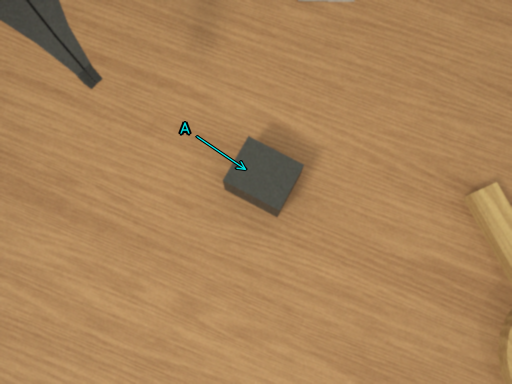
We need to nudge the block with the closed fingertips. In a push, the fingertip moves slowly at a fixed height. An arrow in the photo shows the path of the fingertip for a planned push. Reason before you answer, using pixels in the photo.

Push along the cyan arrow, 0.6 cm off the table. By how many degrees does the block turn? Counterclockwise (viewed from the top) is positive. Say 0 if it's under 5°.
Center of mass: (263, 177)
Path: (196, 136) to (245, 169)
The line of the push goes through the center of mass.
That leaves almost no lever to turn it.
Answer: 0
